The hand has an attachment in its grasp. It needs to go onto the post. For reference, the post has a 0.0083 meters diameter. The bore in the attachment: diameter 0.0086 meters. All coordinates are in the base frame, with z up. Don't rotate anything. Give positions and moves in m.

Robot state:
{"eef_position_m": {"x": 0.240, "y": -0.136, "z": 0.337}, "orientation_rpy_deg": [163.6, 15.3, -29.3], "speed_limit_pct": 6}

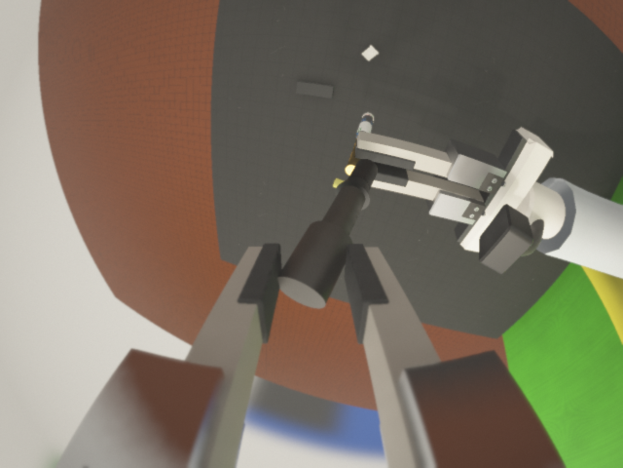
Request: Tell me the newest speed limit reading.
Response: 6%
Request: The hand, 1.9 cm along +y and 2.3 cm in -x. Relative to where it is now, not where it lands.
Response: {"x": -0.023, "y": 0.019, "z": 0.000}
